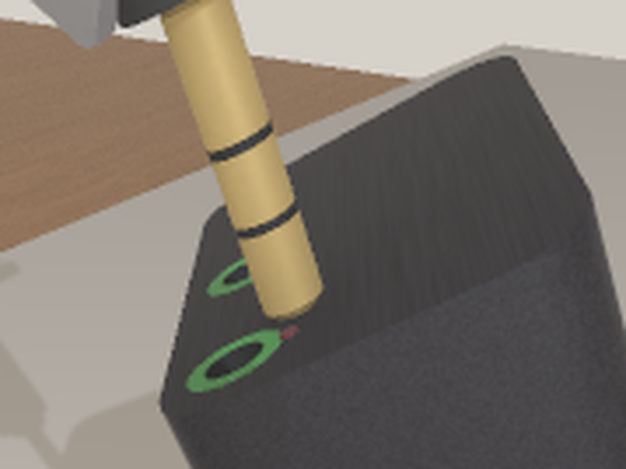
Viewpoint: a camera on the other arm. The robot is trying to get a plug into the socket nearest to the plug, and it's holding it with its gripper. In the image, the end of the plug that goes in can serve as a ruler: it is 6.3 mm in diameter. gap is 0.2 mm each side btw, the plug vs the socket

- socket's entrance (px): (233,360)
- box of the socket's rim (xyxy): [204, 341, 263, 379]
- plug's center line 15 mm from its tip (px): (246,160)
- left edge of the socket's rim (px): (204,376)
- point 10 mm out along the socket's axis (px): (192,271)
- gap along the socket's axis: 1 mm
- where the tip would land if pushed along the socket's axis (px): (299,317)
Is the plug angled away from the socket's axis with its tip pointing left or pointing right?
left
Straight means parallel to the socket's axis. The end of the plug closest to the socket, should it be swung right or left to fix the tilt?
It should be swung right.
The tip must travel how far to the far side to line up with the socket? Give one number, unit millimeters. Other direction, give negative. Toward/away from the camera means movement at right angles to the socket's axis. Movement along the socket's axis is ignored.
-2
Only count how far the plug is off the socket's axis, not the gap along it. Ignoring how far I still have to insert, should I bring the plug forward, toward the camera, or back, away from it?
I should bring it forward.
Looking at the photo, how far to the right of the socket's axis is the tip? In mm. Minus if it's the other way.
8
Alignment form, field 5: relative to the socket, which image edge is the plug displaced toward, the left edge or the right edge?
Right edge
